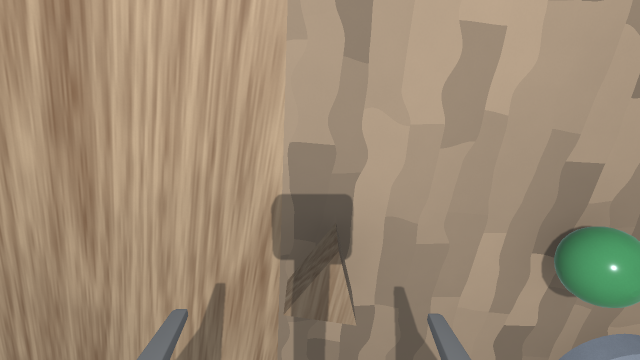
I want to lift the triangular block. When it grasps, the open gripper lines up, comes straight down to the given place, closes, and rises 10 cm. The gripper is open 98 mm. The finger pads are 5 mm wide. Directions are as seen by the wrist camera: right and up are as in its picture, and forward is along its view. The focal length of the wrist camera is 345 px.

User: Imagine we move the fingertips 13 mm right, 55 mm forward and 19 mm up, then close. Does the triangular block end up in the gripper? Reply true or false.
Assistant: true

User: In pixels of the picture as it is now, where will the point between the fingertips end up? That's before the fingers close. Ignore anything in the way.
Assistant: (334, 243)

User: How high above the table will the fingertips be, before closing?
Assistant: 18 mm
